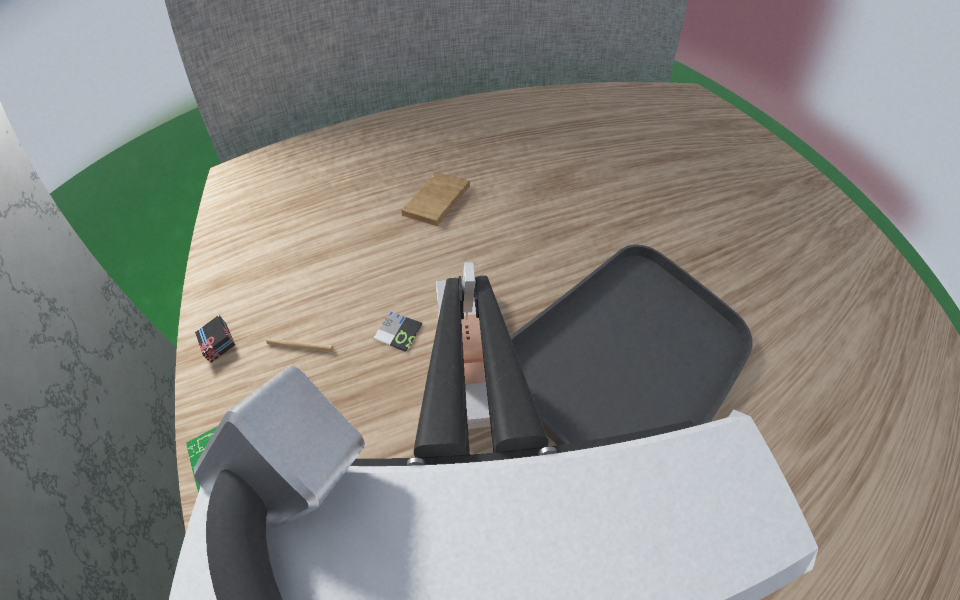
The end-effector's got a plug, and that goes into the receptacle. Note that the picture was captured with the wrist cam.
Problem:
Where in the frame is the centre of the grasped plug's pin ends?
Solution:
(465, 313)
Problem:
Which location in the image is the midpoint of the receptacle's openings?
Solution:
(467, 332)
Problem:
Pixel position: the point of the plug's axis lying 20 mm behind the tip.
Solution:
(468, 288)
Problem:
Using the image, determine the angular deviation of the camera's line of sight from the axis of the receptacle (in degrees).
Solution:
32
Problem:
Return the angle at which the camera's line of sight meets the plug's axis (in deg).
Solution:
35
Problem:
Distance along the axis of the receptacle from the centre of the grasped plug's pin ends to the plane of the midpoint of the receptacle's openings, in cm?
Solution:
0.95 cm
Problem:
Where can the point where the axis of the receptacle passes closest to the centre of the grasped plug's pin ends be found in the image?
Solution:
(467, 322)
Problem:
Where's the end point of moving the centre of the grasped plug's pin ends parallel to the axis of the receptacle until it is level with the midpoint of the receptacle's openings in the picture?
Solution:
(466, 323)
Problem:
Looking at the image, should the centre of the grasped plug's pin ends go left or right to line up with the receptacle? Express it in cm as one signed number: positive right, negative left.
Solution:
0.05
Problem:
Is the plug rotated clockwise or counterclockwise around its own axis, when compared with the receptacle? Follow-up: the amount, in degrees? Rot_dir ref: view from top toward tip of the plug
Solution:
2° clockwise
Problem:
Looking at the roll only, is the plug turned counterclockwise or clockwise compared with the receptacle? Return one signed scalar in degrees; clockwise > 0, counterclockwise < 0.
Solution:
2
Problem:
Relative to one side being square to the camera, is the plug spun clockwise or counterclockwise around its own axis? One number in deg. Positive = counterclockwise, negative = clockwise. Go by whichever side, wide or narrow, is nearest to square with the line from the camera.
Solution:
7
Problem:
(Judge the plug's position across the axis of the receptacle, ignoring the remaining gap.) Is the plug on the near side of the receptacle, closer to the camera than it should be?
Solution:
No
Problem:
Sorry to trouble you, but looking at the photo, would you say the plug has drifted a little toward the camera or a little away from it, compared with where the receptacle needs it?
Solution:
away
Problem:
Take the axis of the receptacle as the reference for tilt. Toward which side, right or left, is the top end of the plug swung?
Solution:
right
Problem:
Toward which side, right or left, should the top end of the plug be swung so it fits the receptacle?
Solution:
left
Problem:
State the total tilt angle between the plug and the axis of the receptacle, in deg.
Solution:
4
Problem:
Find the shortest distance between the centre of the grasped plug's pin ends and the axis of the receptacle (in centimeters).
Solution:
0.57
